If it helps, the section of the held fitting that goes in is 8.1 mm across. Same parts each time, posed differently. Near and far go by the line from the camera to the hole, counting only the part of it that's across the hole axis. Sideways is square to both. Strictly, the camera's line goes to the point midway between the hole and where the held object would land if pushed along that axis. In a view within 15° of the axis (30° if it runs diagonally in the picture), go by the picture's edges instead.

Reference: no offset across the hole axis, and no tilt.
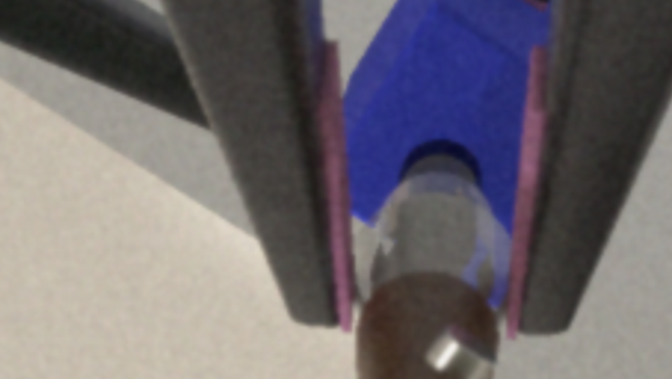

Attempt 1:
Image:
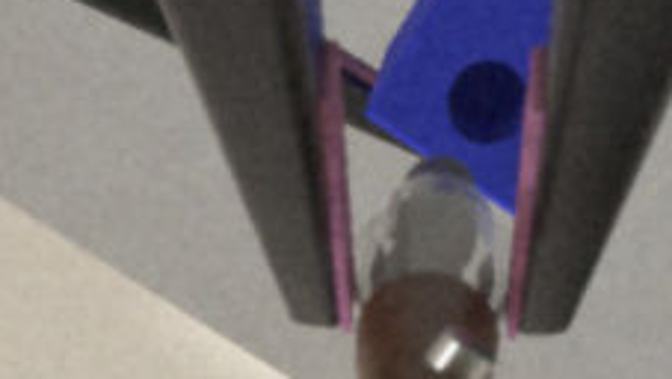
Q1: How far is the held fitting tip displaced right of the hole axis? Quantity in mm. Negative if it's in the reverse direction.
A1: -5.0
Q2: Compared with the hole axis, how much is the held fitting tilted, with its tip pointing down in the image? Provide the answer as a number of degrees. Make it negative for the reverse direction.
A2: -5
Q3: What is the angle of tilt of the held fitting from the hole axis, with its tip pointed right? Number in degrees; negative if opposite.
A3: 0
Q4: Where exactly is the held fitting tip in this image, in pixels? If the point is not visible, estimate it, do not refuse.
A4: [440, 187]

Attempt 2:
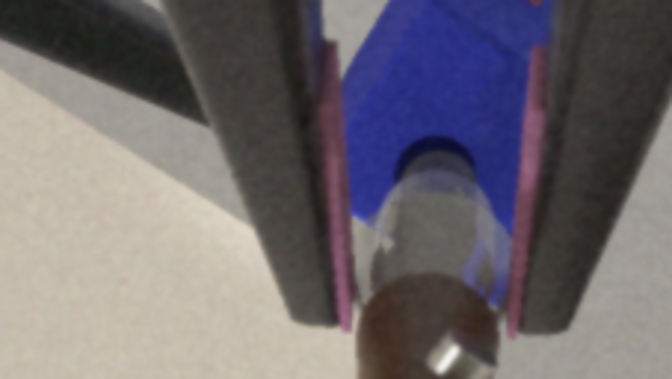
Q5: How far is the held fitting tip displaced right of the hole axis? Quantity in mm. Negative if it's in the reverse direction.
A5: +0.4
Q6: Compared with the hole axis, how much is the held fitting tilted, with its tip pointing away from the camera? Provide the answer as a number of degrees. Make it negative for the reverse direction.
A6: 0
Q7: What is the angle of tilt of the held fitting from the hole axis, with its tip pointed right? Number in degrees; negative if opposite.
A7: 0
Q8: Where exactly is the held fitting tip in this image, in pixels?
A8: [439, 183]

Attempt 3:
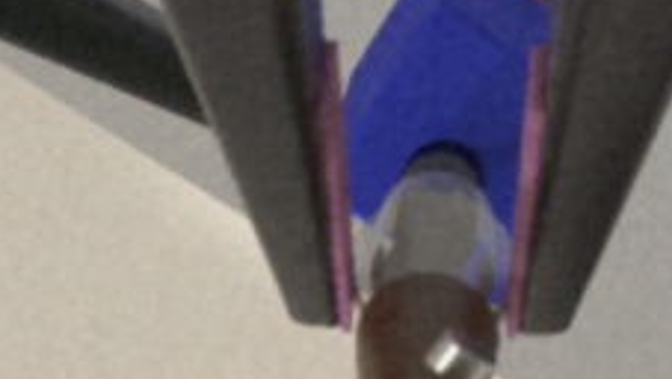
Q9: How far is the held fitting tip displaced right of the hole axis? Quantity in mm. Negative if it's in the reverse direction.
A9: -0.4
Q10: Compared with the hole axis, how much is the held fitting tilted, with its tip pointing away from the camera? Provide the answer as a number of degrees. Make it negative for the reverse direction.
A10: 0
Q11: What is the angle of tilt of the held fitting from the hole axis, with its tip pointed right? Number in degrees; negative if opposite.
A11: 0
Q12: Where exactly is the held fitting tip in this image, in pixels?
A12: [439, 184]

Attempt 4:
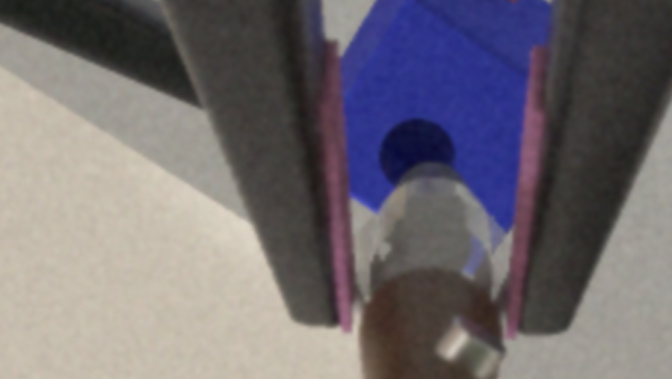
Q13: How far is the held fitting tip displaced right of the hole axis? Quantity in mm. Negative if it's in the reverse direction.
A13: +2.2
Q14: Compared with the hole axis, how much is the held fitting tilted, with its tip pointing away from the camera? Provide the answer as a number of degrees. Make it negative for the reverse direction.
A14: +2
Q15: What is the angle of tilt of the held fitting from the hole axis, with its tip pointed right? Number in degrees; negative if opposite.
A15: -1
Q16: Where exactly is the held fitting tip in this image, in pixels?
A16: [432, 195]

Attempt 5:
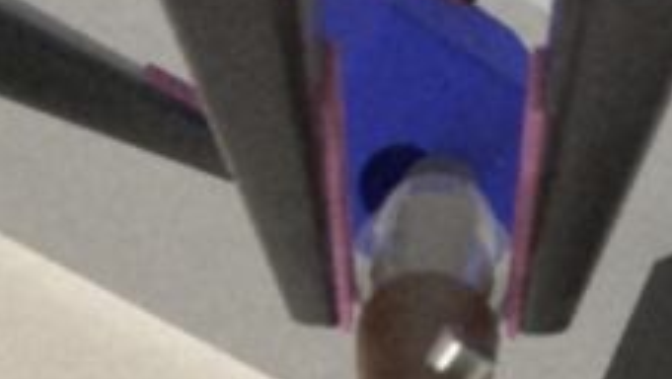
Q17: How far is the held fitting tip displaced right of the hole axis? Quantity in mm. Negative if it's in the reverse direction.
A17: +4.0
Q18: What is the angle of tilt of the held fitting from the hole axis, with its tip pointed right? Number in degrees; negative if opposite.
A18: +8
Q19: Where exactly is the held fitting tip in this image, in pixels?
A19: [440, 187]

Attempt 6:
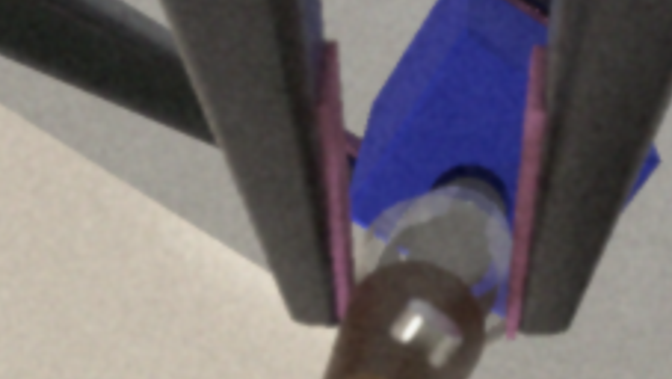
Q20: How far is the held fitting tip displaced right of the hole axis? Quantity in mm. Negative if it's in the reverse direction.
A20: +0.2
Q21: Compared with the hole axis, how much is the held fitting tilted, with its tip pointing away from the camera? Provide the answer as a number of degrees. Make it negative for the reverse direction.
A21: +4
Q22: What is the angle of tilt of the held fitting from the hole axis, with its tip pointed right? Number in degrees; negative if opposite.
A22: +7
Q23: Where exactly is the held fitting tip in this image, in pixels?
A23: [469, 211]

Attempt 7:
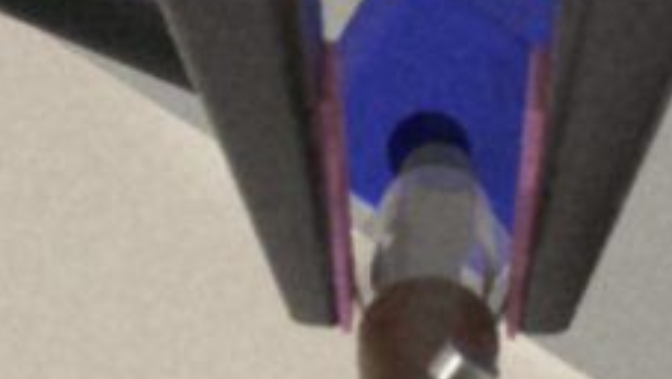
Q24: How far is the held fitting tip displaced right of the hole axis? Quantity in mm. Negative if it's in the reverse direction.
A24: +1.2
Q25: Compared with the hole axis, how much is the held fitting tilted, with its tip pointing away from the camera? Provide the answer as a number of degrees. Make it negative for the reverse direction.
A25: 0
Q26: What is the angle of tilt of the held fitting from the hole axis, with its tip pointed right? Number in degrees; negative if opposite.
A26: -1
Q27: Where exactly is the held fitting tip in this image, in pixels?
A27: [437, 175]
